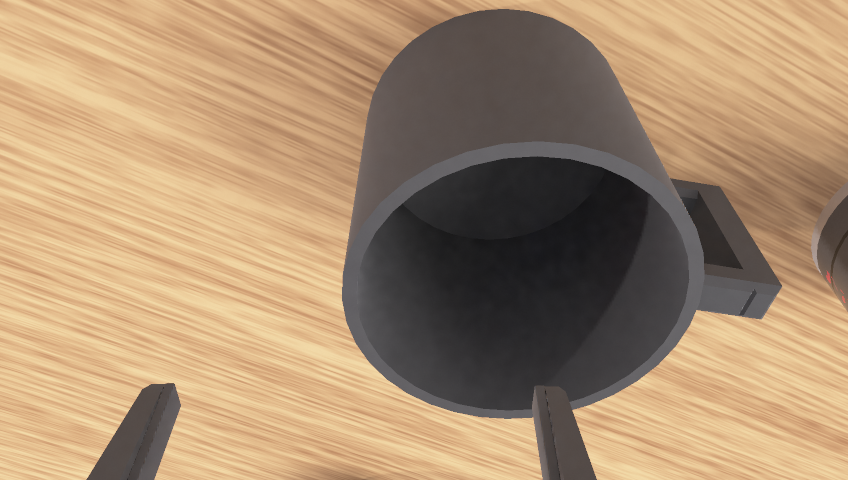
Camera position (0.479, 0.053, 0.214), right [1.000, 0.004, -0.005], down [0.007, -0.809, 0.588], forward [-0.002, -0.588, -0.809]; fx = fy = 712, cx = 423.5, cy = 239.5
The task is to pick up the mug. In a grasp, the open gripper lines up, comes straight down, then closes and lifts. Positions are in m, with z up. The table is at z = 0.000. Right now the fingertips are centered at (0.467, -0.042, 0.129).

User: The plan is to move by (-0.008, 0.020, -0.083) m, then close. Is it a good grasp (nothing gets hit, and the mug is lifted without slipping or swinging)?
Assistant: No.
